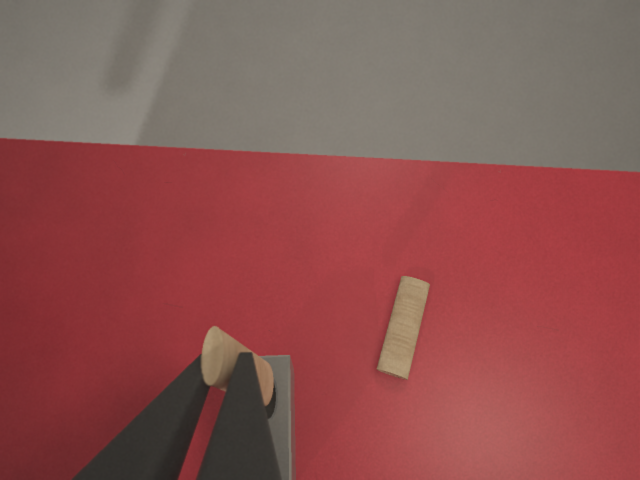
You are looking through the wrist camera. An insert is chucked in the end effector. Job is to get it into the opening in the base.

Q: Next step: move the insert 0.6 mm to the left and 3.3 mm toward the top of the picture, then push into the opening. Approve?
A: Not yet. That move goes the wrong way. Tilt the insert's upper end 10° to the right, pivoting on its tip. Shift the insert 0.6 mm to the left and 3.3 mm toward the bottom of the picture. Then slide it straight in.
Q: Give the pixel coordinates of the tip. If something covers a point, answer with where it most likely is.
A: x=265, y=383
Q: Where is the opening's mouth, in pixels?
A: x=267, y=396
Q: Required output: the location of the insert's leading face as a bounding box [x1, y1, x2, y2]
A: [257, 362, 273, 405]
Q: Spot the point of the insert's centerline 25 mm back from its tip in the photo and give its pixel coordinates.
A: x=244, y=372
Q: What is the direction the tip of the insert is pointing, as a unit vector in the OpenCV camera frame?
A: [0.17, 0.44, 0.88]
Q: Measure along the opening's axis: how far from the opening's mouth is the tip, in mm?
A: Unclear when looking along the axis: roughly 1 to 21 mm. A look from the side would help.
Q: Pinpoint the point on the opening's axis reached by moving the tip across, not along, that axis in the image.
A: x=263, y=392
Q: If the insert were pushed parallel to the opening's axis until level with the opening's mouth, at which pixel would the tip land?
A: x=269, y=388
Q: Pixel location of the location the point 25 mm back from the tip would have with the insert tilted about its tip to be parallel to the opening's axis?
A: x=257, y=372
